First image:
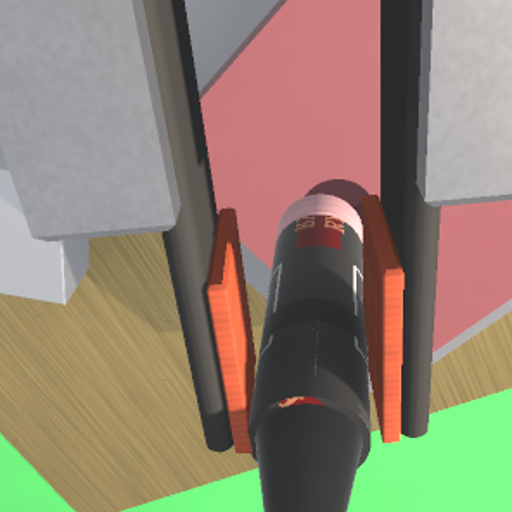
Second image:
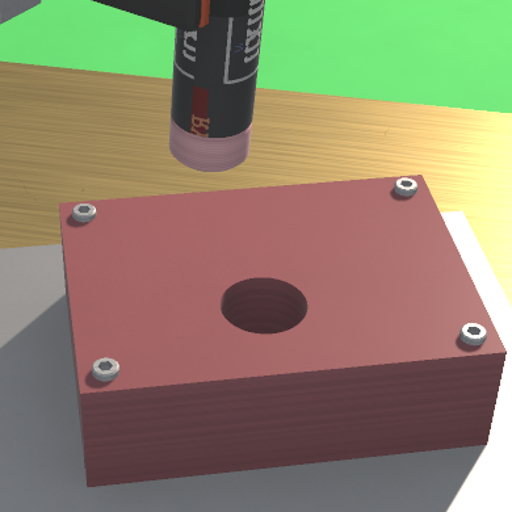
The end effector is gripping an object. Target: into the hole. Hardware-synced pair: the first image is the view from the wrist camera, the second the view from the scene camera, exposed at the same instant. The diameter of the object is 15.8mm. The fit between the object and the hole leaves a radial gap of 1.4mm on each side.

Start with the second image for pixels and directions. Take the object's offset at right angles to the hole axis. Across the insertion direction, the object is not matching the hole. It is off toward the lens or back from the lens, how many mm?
Back from the lens, 4.1 mm.
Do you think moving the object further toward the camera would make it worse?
No
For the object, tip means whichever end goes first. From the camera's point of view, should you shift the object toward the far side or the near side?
The near side
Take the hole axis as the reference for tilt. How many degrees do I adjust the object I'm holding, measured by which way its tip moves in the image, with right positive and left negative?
3°
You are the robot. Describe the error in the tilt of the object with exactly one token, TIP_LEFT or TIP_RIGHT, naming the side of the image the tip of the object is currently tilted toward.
TIP_LEFT
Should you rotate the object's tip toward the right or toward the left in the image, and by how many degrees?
Toward the right, 3°
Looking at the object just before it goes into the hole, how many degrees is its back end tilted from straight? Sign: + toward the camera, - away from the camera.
+2°
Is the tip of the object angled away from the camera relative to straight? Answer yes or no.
yes
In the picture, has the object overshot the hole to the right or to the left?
It has overshot to the left.
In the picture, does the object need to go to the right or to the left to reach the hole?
It needs to go to the right.
